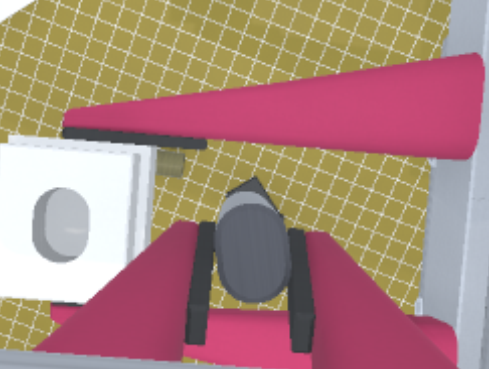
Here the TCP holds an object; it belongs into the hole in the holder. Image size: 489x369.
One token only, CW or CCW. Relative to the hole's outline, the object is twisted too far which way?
CCW

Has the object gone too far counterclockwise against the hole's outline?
Yes

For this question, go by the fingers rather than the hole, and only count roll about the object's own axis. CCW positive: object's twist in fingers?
+11°

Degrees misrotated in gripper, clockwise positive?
-11°

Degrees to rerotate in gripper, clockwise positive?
+11°

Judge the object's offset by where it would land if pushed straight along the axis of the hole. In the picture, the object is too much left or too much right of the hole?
Too much right

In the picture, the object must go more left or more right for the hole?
More left

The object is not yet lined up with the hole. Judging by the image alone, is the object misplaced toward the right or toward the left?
Toward the right
